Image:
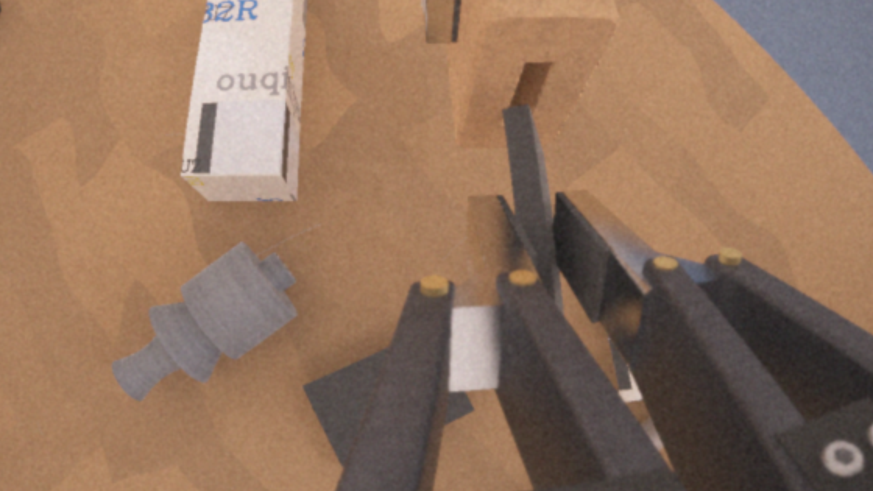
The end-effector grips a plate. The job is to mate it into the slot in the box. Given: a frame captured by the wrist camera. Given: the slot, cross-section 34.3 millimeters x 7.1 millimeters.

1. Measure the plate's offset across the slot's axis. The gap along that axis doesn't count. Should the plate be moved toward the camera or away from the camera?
toward the camera
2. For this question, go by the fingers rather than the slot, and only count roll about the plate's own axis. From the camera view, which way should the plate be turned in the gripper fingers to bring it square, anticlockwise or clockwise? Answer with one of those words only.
clockwise
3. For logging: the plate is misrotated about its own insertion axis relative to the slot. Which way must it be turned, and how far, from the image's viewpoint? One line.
clockwise 20.4 degrees
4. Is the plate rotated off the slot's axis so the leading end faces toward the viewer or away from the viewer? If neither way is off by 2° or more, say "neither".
neither
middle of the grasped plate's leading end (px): x=525, y=133
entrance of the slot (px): x=525, y=98
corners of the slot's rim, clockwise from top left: x=525, y=63, x=553, y=63, x=525, y=126, x=501, y=127
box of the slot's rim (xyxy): [501, 63, 553, 127]
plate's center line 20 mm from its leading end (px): x=534, y=204
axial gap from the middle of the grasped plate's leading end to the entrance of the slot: 8.2 mm
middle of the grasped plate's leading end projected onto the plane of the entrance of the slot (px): x=521, y=107
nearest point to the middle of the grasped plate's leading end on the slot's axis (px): x=529, y=125
